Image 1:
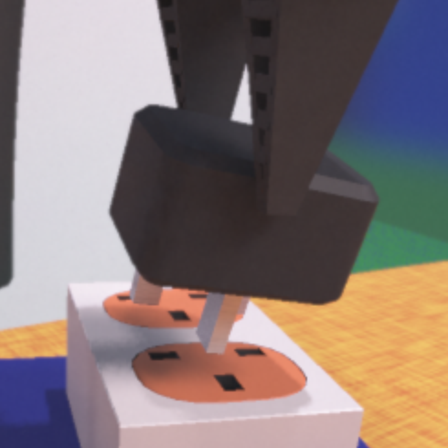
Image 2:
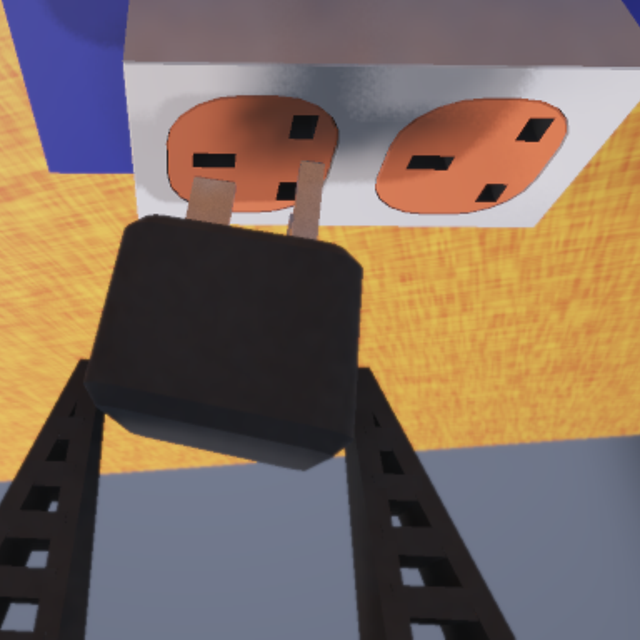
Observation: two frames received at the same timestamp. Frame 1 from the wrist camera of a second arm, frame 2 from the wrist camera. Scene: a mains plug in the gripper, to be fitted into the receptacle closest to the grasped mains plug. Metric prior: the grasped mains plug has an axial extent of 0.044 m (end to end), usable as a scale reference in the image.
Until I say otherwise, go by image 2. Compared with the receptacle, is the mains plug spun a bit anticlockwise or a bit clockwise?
anticlockwise

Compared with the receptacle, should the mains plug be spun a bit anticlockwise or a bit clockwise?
clockwise

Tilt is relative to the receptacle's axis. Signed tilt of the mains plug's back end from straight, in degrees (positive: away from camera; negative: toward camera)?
+8°

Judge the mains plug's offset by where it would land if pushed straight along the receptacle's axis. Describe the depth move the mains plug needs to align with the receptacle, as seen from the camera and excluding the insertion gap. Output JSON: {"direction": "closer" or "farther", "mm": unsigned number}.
{"direction": "farther", "mm": 5.7}

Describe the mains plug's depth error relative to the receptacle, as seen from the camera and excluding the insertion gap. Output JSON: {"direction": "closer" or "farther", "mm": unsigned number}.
{"direction": "closer", "mm": 5.7}

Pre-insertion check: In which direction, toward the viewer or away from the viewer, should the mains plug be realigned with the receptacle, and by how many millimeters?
Away from the viewer, 5.7 mm

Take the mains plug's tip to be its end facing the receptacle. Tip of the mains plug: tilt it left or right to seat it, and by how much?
Left by 12°

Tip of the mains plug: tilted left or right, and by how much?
Right by 12°
